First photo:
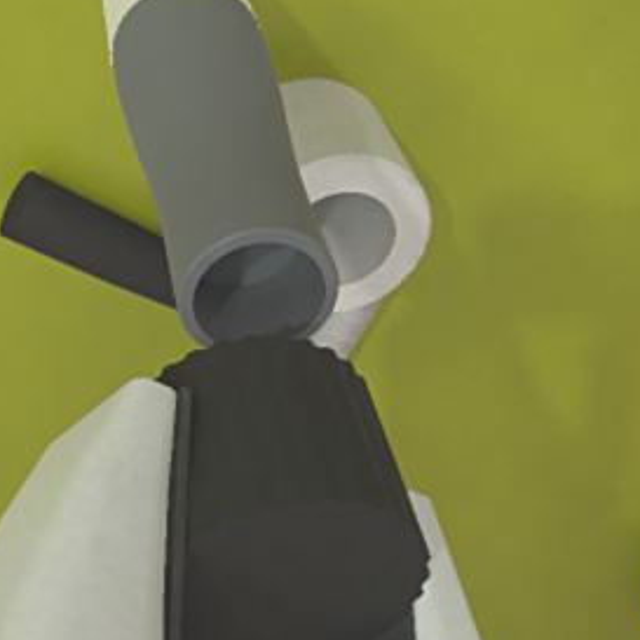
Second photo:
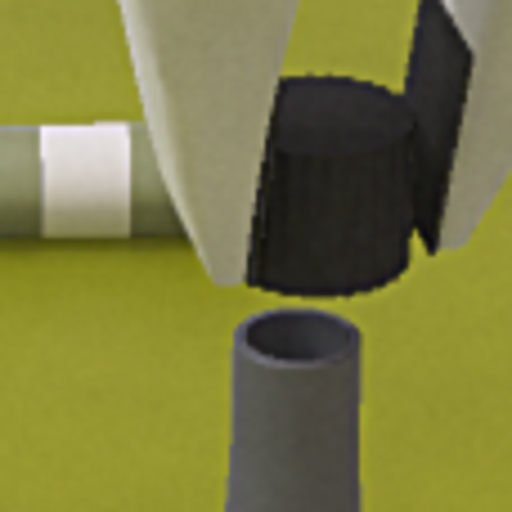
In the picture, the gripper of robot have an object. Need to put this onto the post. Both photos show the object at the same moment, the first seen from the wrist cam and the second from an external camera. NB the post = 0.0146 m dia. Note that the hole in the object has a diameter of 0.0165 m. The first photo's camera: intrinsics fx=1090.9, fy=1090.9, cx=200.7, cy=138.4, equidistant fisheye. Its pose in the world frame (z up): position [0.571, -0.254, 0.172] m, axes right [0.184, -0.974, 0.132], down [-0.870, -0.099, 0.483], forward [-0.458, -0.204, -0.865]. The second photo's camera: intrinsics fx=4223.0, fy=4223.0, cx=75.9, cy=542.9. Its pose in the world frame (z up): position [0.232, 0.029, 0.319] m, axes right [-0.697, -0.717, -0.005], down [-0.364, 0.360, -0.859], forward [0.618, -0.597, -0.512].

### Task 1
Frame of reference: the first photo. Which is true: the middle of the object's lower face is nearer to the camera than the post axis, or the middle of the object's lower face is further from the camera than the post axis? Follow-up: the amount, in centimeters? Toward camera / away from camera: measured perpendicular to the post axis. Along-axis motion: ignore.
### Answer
Further, 0.33 cm
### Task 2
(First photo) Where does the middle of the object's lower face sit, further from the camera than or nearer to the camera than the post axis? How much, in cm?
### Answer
Further, 0.33 cm
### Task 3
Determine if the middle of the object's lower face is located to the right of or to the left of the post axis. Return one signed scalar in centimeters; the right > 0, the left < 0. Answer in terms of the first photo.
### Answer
-0.38
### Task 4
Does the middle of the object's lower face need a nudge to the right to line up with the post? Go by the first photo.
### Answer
Yes
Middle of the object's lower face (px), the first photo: (248, 432)
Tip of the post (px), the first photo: (259, 298)
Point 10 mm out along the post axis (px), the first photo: (281, 372)
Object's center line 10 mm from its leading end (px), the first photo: (270, 524)
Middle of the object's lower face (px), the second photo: (316, 255)
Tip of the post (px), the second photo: (297, 336)
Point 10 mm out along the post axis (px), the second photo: (299, 256)
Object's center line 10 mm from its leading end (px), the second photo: (318, 173)
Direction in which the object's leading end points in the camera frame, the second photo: [0.00, 0.86, 0.51]
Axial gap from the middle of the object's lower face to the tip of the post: 1.24 cm
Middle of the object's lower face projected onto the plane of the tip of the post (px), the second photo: (313, 356)
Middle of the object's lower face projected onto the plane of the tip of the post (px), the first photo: (225, 336)
